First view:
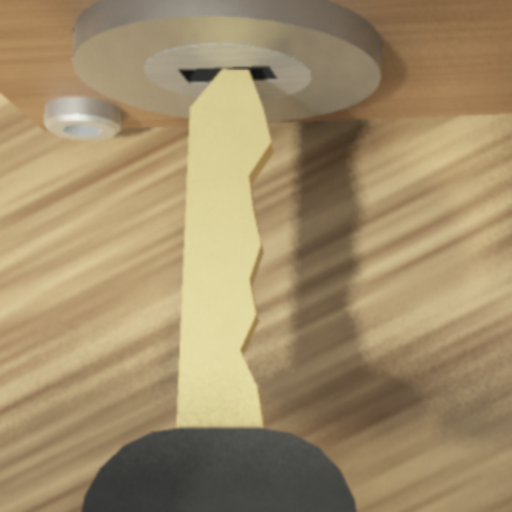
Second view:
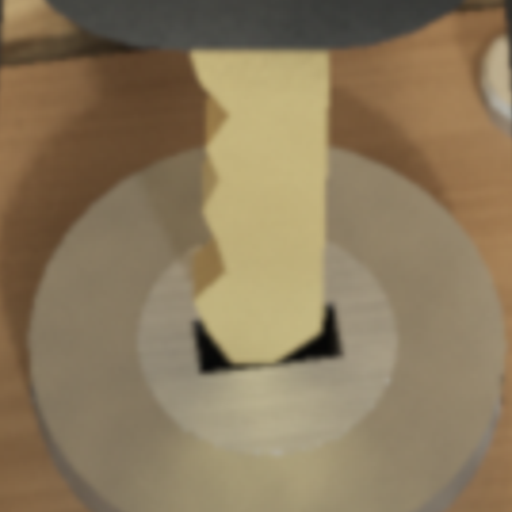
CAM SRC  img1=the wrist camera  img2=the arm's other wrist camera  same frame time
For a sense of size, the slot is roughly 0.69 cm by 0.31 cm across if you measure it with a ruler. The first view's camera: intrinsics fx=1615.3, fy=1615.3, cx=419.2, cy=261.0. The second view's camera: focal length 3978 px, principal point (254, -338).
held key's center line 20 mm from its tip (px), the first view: (227, 338)
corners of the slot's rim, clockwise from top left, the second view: (191, 320), (333, 302), (344, 357), (199, 376)

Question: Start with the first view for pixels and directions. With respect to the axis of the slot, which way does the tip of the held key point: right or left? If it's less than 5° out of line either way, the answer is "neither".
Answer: neither

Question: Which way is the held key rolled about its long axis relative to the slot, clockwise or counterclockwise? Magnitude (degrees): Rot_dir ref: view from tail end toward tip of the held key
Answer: 8.3° clockwise

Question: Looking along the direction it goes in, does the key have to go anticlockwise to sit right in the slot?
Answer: Yes
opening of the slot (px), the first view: (228, 73)
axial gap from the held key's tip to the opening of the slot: 0.1 mm
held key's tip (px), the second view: (253, 339)
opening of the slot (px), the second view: (267, 339)
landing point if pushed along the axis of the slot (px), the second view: (253, 341)

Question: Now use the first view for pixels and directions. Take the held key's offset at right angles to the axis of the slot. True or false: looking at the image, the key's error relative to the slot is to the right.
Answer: True
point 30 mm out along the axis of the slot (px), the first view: (213, 476)
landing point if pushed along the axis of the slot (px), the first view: (237, 73)
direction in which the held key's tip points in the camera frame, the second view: [0.00, 0.65, 0.76]

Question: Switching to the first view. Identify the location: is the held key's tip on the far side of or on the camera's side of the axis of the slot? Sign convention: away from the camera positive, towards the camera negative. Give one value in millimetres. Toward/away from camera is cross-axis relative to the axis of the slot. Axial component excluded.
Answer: -0.2
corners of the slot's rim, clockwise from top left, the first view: (177, 68), (269, 64), (278, 79), (188, 82)
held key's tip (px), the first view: (237, 75)
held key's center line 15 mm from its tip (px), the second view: (253, 166)
